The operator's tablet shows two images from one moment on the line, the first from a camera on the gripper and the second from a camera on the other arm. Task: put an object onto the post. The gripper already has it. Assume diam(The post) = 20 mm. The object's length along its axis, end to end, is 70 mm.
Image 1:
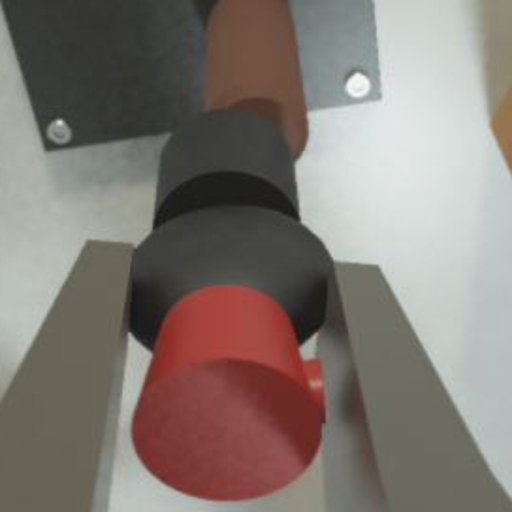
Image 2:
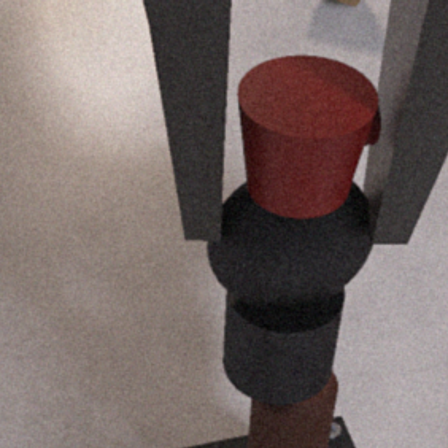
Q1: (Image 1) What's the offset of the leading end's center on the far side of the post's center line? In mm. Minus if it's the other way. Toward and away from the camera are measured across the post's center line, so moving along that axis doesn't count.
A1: +2.2
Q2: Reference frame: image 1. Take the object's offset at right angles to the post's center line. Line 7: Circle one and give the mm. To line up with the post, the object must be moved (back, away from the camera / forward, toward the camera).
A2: Forward, toward the camera, 2.2 mm
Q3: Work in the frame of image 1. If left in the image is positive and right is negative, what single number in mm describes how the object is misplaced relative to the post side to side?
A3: +5.5 mm
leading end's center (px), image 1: (226, 171)
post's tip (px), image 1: (256, 137)
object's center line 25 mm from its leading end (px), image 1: (226, 244)
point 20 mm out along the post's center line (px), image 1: (258, 190)
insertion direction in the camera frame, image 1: [0.00, -0.60, 0.80]
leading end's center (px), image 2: (277, 362)
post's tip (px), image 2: (296, 378)
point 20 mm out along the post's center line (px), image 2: (304, 318)
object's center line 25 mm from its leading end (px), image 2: (286, 282)
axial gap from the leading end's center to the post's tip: 8.7 mm
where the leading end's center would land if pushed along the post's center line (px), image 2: (274, 387)
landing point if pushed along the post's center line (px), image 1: (226, 149)
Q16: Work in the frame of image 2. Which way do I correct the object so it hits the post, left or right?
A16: right
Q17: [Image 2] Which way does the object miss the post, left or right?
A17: left
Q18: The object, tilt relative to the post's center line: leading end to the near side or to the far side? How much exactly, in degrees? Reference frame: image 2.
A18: 0°
